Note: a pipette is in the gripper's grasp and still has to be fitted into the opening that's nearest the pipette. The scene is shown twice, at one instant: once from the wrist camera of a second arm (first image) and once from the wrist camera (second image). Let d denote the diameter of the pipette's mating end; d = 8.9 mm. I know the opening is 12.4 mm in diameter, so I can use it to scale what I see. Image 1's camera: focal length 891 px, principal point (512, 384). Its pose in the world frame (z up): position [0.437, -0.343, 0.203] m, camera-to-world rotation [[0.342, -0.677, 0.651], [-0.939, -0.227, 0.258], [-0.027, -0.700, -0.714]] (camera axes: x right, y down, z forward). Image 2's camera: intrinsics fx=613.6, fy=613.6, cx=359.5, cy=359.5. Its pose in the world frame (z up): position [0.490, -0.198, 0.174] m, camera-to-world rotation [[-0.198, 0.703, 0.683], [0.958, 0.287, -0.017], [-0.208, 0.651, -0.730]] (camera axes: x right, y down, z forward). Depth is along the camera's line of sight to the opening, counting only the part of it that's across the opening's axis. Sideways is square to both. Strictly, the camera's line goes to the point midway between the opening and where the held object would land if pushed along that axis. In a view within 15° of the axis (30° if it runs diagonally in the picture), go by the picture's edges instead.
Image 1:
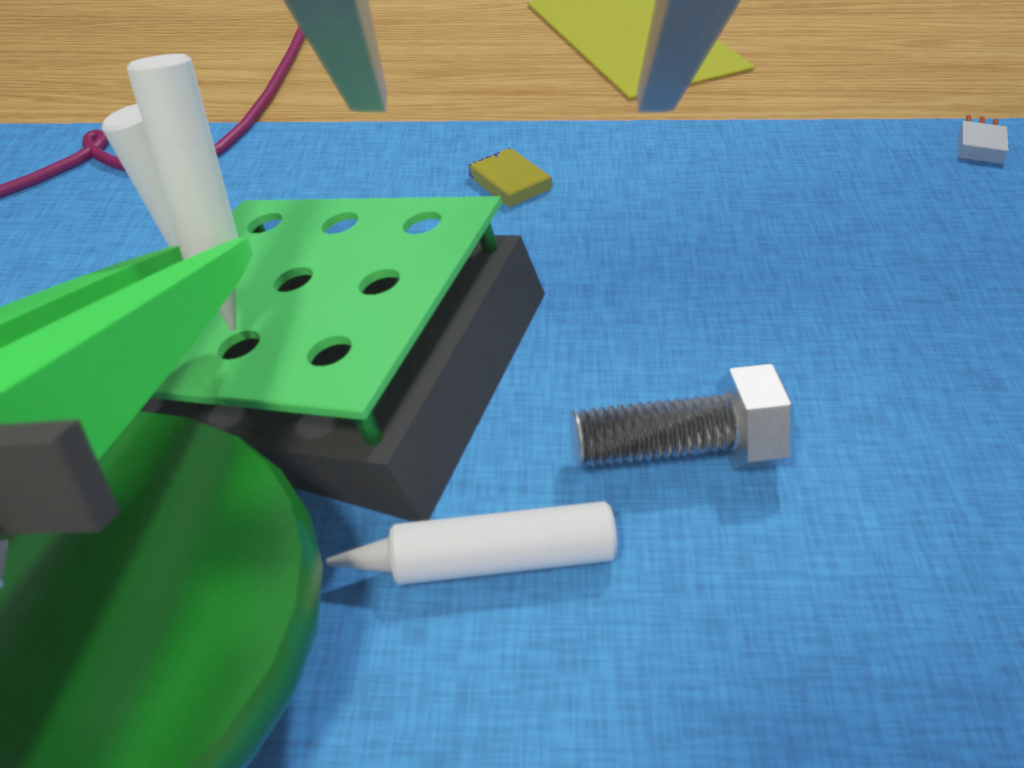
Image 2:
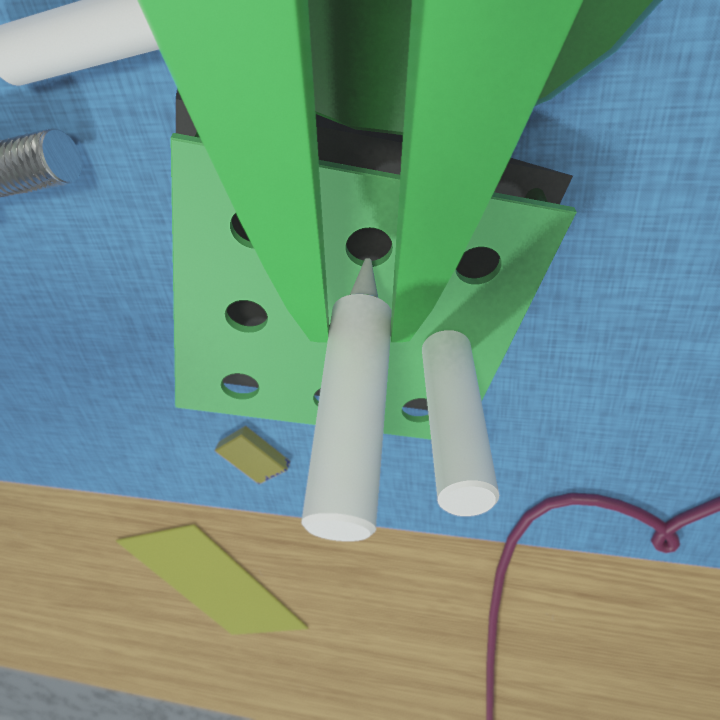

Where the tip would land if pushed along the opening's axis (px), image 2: (367, 250)
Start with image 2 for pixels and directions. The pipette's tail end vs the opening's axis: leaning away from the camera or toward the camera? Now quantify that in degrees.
Away, 13°
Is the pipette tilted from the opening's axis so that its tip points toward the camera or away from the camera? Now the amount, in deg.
Toward, 13°
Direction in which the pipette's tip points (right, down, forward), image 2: [0.09, -0.84, 0.54]
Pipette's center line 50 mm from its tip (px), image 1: (182, 145)
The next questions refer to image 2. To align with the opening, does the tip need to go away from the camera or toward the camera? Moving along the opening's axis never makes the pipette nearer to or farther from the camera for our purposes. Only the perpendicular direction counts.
Toward
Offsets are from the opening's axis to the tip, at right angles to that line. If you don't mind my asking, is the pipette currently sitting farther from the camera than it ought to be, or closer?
farther
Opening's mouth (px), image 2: (369, 247)
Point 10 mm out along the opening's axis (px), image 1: (222, 316)
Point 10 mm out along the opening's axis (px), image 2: (369, 270)
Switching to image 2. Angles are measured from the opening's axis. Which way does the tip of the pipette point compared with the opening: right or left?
Right
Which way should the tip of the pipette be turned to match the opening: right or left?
Left
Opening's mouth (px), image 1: (238, 344)
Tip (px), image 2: (367, 260)
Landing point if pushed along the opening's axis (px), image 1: (240, 343)
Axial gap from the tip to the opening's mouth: 4.8 mm
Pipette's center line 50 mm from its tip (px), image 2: (348, 436)
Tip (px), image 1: (233, 329)
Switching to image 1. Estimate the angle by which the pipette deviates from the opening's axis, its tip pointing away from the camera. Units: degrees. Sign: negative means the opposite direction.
-7
